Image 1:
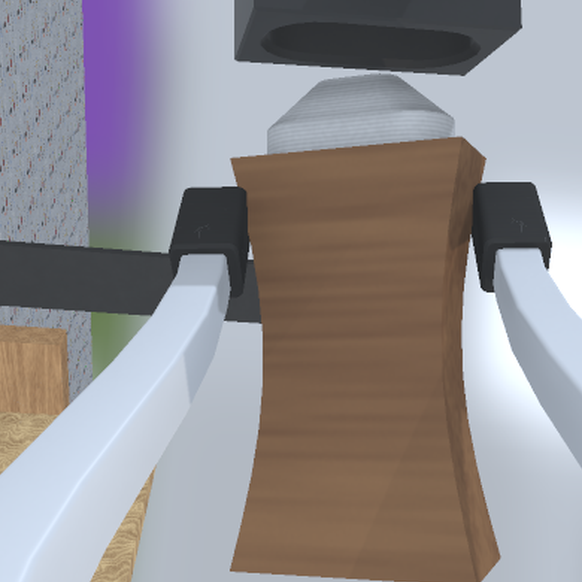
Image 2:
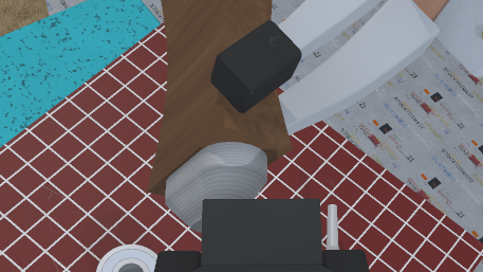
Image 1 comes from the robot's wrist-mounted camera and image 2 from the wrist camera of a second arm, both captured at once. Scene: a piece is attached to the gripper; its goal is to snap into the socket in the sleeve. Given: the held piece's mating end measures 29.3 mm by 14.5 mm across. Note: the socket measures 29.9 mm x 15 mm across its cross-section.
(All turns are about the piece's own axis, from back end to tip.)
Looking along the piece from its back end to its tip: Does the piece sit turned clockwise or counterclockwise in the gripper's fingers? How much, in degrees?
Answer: counterclockwise, 19 degrees
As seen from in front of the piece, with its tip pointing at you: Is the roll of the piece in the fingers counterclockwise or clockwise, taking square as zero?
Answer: clockwise
